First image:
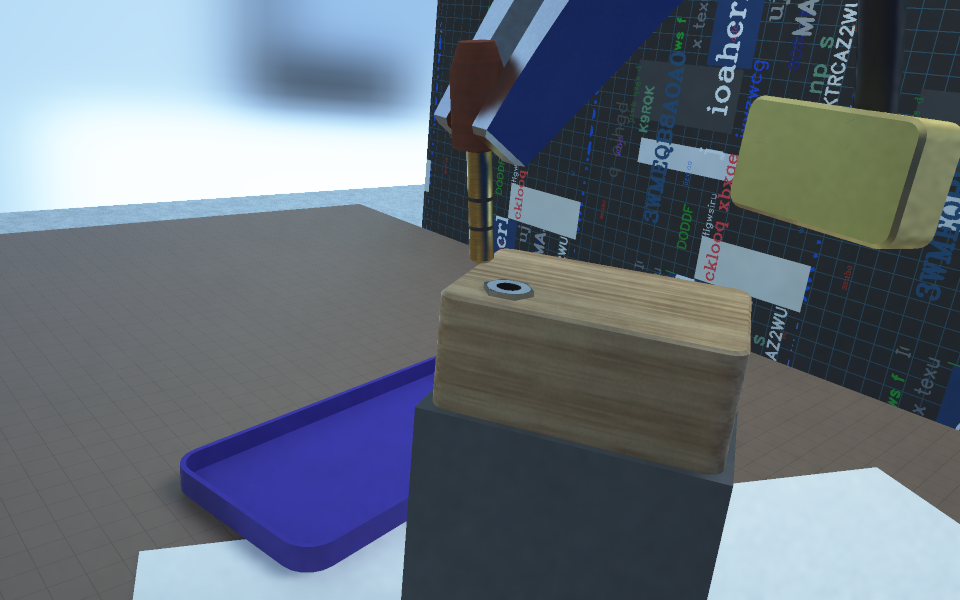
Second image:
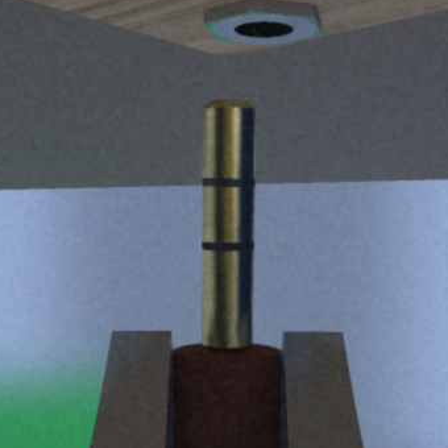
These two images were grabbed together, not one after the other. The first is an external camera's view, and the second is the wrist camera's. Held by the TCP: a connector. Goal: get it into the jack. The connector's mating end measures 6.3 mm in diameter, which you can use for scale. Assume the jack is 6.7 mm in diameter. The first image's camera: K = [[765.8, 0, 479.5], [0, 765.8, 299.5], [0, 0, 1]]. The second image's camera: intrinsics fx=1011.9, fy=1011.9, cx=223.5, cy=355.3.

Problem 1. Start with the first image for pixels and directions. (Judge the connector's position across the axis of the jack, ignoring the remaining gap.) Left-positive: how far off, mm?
7.7 mm
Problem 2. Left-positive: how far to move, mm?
-7.7 mm
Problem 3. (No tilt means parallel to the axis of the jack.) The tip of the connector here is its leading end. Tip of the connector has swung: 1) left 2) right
2
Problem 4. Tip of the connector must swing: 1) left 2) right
1
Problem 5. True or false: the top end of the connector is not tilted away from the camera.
True
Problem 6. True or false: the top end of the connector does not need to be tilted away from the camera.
False
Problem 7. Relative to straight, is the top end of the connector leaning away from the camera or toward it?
It leans 4 degrees toward the camera.
